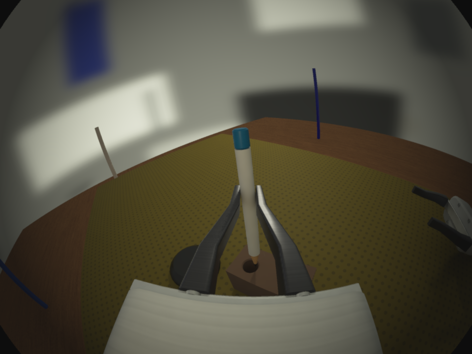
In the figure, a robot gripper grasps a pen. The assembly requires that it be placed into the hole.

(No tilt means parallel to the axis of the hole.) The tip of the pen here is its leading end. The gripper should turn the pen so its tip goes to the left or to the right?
So the tip goes to the right.
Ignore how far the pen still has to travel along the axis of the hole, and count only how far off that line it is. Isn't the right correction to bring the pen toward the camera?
No
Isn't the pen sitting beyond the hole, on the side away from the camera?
No
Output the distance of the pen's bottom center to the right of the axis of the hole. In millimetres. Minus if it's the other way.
5.0
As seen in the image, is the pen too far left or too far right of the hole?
Too far right
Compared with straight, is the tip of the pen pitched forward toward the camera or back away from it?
The tip is pitched forward toward the camera.
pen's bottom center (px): x=255, y=266
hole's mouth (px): x=250, y=265
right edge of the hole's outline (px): x=258, y=264
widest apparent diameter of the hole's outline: 16 px
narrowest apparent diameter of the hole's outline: 13 px
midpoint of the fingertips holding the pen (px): x=248, y=190
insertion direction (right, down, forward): [0.18, 0.87, 0.47]
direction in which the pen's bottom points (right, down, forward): [0.13, 0.92, 0.38]
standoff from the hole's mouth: 2.7 mm
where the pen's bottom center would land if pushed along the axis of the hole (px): x=255, y=267
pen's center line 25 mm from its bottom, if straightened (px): x=252, y=251
